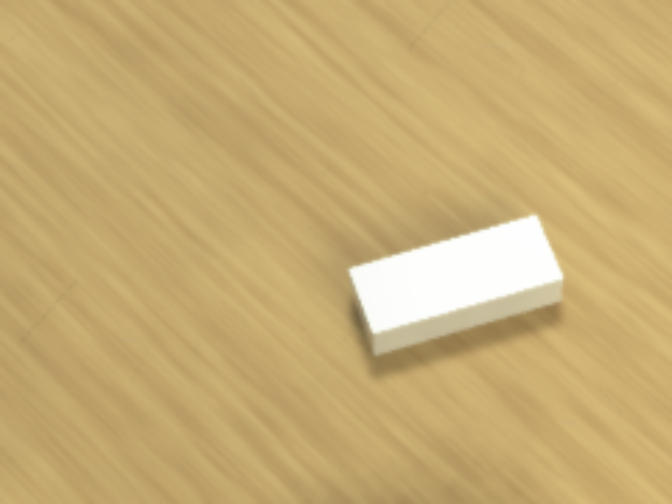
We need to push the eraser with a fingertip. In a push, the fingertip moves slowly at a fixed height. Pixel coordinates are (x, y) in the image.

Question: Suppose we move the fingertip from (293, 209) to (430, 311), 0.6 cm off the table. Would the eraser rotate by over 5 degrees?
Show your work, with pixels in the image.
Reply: In the image, it goes mostly right.
The center of mass is at (455, 285).
The push's line passes below the center of mass.
Pushing right, below the center of mass, turns it counterclockwise.
Answer: Yes.
